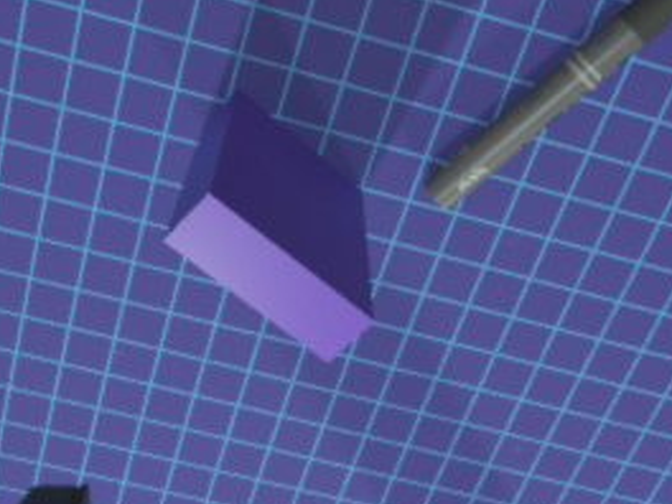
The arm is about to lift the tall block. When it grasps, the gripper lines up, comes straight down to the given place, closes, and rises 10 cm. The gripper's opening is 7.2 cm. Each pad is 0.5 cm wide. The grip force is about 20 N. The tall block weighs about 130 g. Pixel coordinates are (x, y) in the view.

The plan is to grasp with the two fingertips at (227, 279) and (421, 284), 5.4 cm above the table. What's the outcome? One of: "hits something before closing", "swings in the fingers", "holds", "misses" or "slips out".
slips out
